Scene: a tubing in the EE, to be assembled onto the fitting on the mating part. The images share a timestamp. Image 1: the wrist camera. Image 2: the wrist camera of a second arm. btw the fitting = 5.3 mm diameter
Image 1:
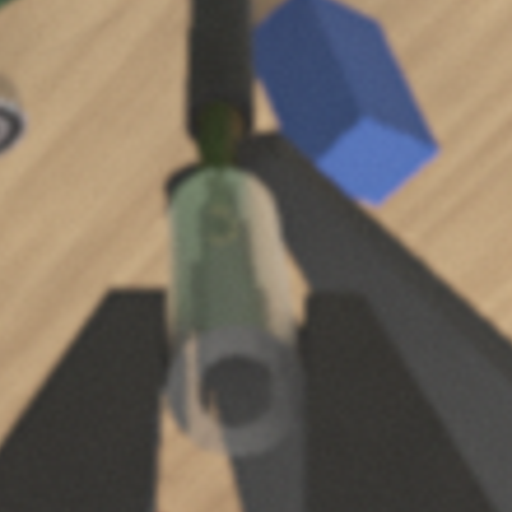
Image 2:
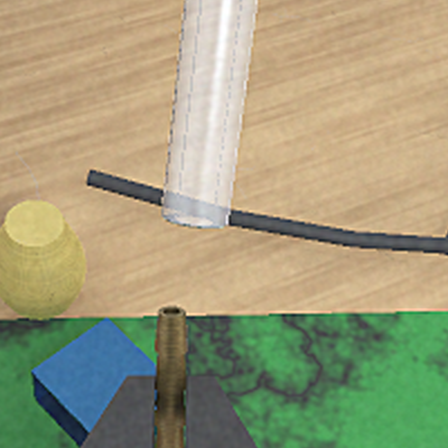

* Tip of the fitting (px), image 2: (171, 311)
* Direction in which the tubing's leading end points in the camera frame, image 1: [-0.10, -0.29, 0.95]
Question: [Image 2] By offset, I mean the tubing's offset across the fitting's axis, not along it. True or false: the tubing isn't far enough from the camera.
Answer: False
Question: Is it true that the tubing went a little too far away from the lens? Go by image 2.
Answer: Yes
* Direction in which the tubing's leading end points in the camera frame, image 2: [-0.13, 0.93, 0.34]
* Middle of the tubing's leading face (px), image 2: (194, 220)
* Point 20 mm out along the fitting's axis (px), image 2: (173, 182)
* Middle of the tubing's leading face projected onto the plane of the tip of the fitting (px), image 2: (192, 297)
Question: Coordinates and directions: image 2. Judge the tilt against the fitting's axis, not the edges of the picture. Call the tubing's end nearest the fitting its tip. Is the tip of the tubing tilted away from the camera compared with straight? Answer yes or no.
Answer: no
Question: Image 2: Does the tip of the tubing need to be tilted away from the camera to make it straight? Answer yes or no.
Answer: yes
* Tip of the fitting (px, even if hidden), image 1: (219, 225)
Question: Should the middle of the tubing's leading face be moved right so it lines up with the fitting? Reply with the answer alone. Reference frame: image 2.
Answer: No
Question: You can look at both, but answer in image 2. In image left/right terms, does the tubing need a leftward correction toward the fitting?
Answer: Yes
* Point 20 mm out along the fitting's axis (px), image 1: (218, 320)
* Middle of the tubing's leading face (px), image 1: (221, 221)
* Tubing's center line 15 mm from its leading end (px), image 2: (206, 118)
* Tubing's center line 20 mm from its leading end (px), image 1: (227, 286)
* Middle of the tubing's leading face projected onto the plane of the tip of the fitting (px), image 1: (221, 166)
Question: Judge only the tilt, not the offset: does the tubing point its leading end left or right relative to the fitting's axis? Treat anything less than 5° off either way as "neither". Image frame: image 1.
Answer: neither
